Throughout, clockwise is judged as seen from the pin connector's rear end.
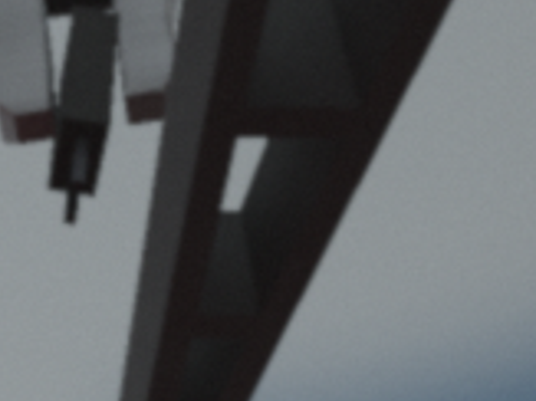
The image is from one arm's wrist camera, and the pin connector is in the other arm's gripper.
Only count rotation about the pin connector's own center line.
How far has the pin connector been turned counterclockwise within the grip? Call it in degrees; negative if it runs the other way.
18
